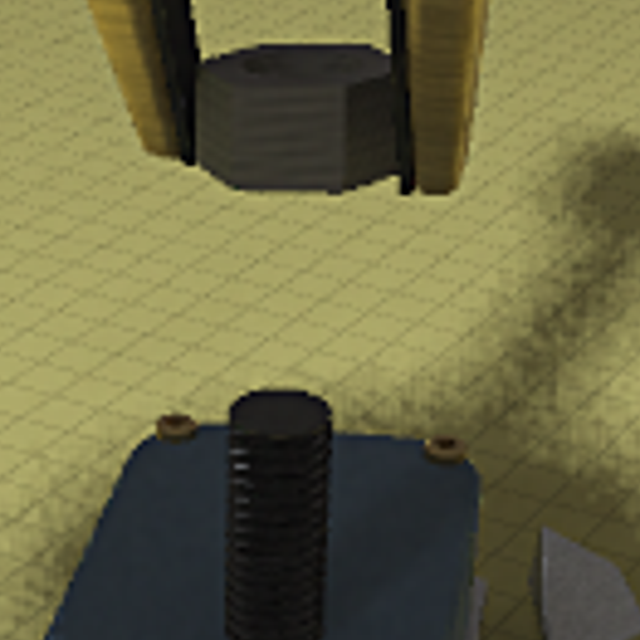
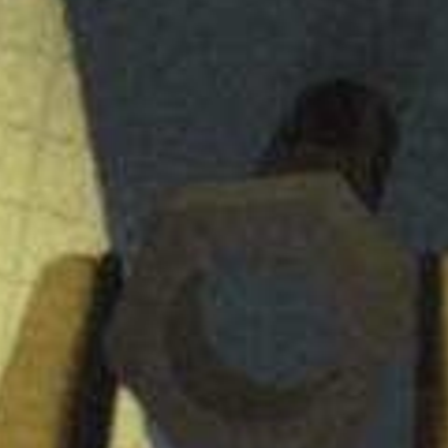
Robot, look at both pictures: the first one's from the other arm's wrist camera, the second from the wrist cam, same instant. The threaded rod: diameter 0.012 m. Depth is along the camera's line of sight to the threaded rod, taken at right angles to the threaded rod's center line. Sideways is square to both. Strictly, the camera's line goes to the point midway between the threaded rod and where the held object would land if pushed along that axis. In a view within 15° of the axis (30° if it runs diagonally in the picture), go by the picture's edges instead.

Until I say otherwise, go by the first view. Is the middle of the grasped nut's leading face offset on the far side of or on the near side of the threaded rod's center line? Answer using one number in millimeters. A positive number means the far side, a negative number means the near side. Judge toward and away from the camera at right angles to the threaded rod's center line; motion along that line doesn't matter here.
0.4
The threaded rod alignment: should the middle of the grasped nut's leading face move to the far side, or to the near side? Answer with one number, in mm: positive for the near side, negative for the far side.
0.4
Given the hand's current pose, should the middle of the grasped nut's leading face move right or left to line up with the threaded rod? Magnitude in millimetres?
left, 1.5 mm
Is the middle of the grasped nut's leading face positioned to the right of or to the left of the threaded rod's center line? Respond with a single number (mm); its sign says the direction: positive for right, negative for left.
1.5
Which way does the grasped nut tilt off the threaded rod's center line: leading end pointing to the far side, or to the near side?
near side
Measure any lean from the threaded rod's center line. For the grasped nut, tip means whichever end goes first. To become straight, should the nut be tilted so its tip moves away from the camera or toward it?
It should be tilted so its tip moves away from the camera.
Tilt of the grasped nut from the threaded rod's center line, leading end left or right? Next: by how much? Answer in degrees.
right, 1°
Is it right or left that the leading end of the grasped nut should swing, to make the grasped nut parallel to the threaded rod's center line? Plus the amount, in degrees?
left, 1°
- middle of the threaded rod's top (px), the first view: [280, 409]
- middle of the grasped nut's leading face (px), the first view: [301, 169]
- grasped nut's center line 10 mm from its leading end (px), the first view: [302, 66]
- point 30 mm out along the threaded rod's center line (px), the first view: [287, 134]
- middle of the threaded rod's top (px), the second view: [307, 211]
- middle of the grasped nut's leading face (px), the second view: [280, 304]
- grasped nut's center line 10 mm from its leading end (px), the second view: [253, 339]
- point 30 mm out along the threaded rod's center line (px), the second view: [255, 330]
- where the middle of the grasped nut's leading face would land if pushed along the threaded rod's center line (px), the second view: [322, 204]
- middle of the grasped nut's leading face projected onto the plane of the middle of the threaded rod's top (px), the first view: [293, 408]
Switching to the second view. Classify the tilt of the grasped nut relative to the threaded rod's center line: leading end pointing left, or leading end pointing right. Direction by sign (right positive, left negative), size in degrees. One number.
5
